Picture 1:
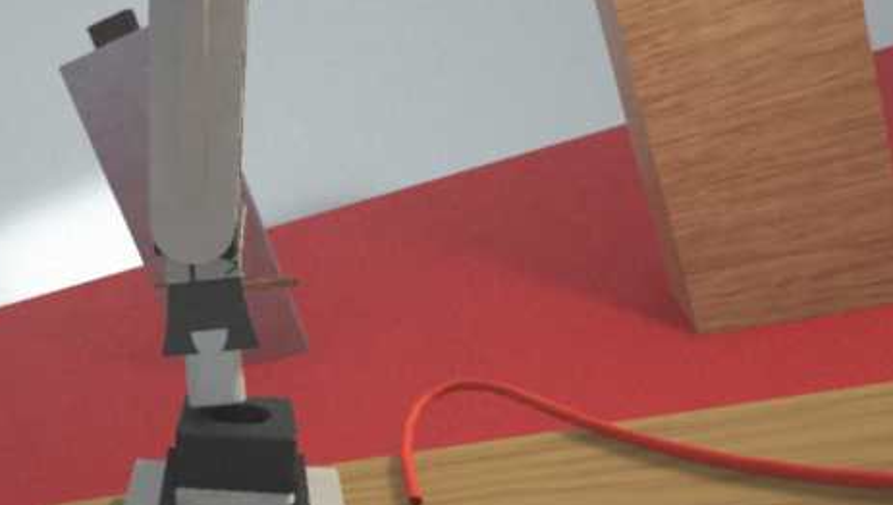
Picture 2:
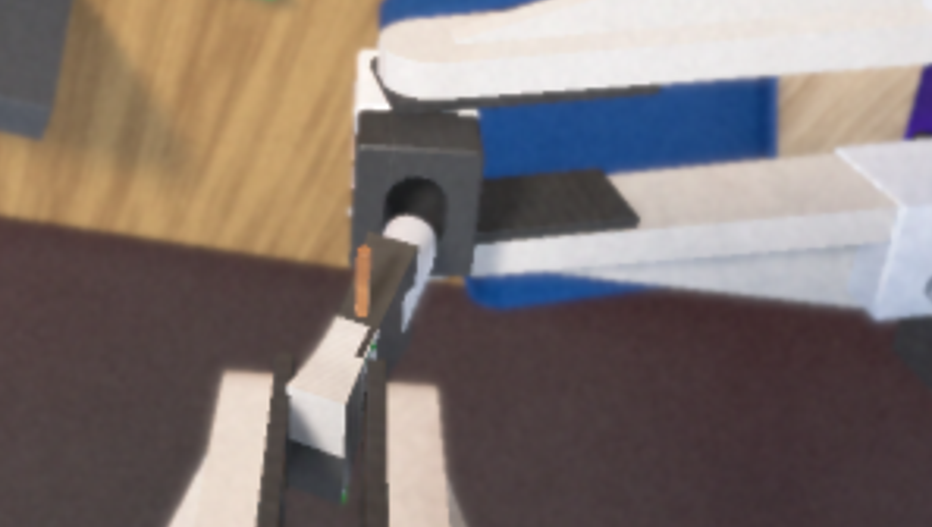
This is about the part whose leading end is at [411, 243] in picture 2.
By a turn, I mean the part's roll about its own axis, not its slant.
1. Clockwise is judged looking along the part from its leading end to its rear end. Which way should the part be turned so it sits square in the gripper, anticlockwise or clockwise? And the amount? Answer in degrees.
1° anticlockwise

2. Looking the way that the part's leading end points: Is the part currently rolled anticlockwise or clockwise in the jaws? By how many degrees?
1° anticlockwise
